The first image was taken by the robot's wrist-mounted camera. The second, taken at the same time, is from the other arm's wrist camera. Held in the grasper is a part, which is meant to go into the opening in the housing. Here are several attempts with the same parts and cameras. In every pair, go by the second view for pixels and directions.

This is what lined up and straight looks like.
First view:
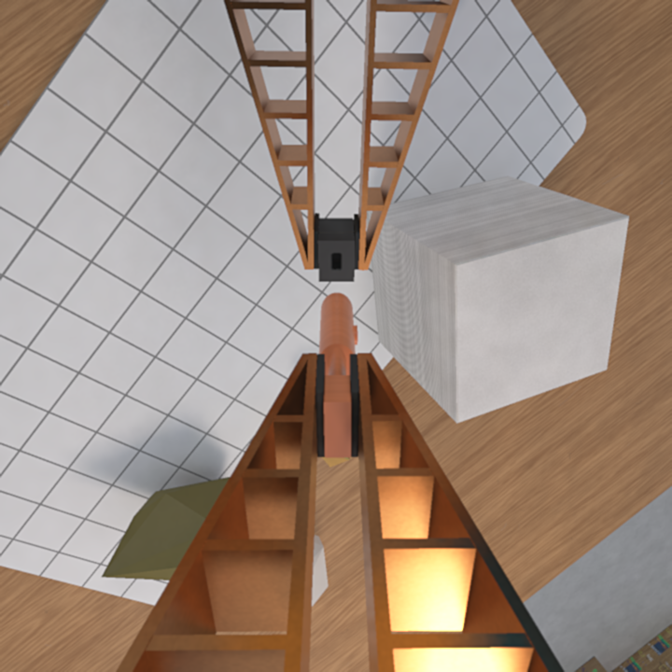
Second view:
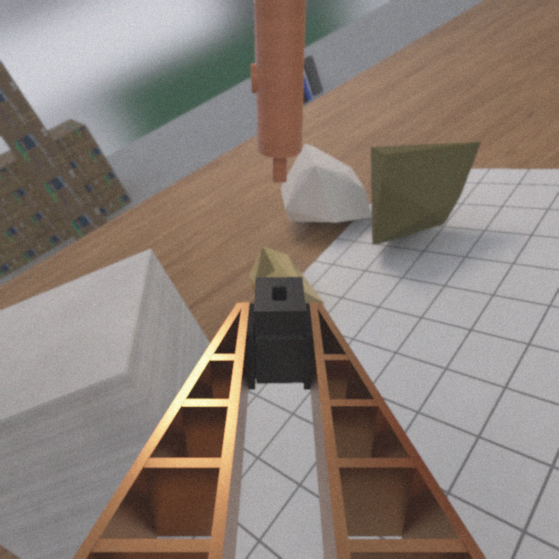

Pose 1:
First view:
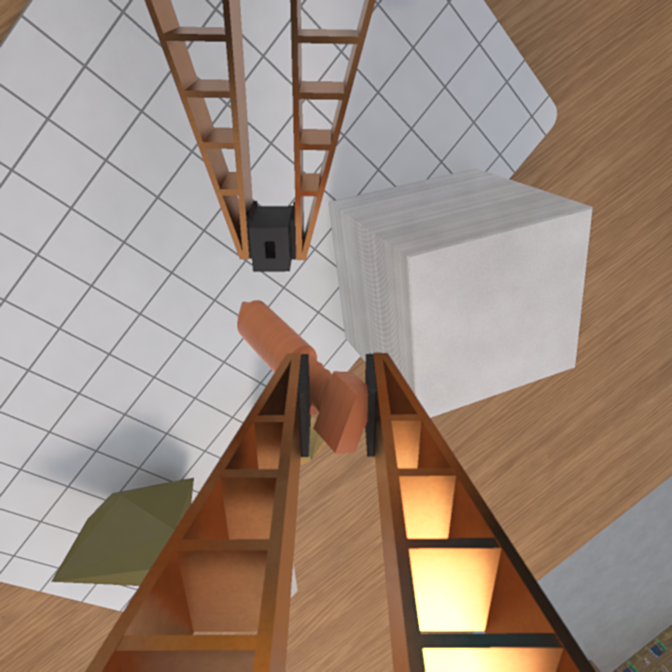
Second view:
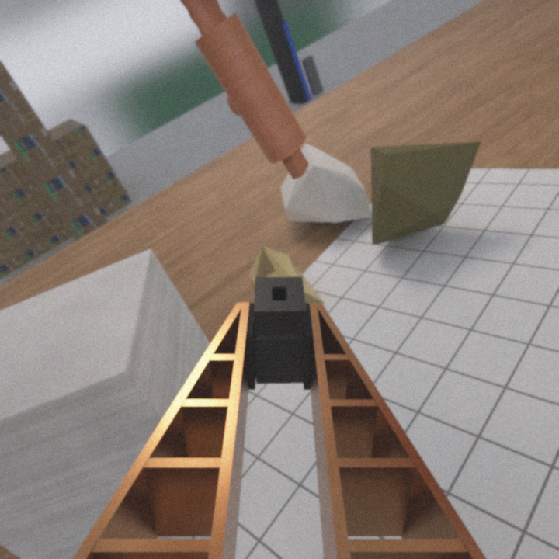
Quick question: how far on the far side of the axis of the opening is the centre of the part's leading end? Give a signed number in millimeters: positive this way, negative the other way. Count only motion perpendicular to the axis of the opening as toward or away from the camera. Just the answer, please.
7
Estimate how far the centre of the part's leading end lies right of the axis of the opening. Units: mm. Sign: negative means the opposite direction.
5
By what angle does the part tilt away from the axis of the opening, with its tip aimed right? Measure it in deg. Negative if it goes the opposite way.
31.0

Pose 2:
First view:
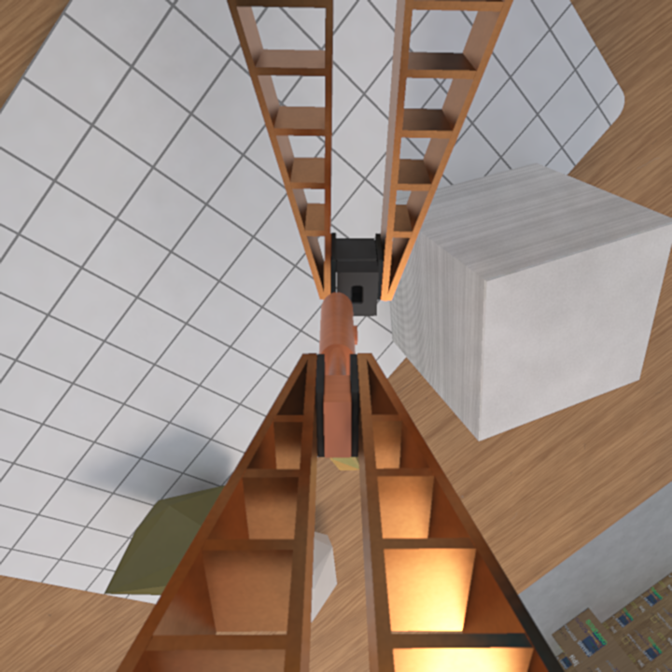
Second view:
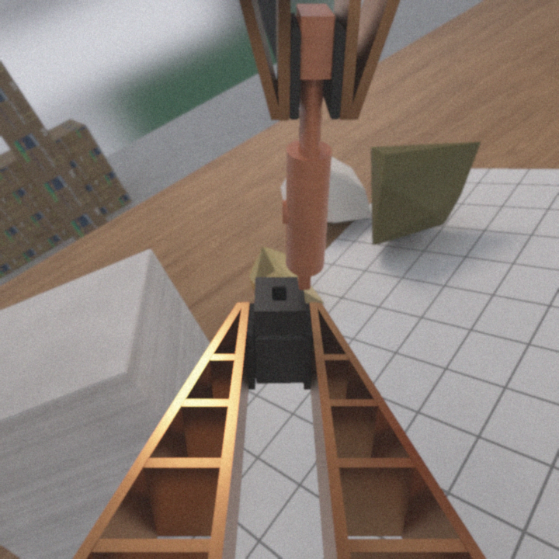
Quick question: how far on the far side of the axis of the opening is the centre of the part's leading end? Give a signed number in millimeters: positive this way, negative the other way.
1
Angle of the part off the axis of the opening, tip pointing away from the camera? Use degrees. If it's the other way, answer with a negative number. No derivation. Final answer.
4.6
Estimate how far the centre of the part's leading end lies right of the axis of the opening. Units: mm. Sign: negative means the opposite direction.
6
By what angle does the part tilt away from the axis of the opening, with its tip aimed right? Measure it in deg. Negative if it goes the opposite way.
-0.1

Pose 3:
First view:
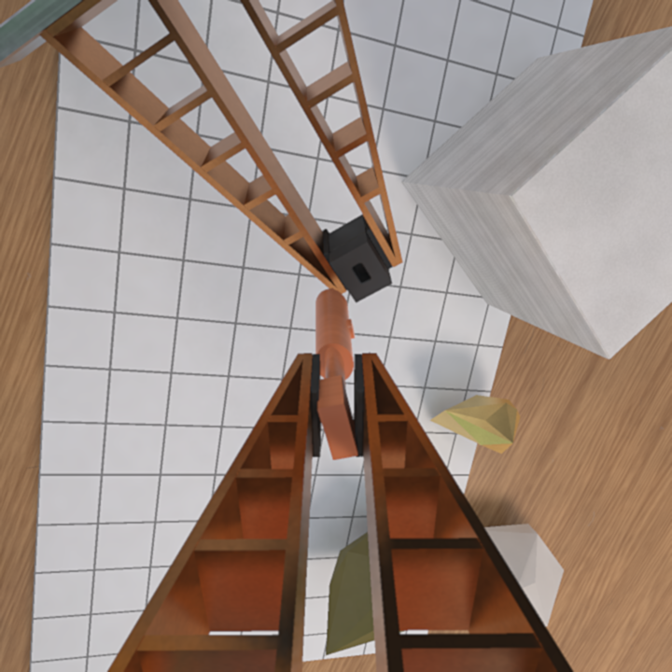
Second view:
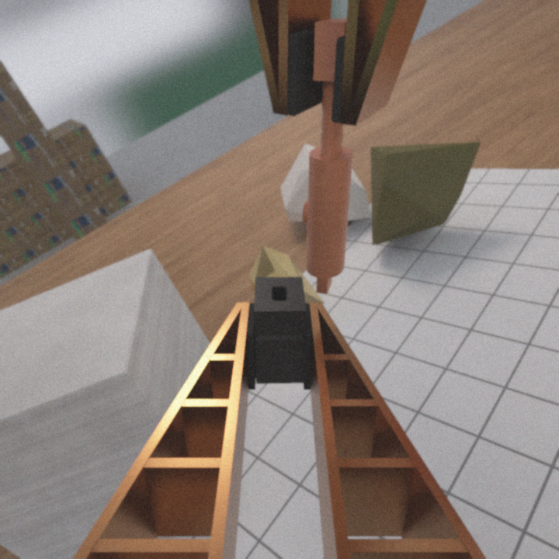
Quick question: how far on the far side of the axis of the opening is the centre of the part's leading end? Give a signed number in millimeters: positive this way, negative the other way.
3
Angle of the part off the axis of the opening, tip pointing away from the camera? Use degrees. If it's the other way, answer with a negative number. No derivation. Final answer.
-1.3
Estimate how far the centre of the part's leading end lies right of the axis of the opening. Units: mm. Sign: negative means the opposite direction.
11
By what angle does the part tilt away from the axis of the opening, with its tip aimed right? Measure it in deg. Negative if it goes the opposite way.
0.3
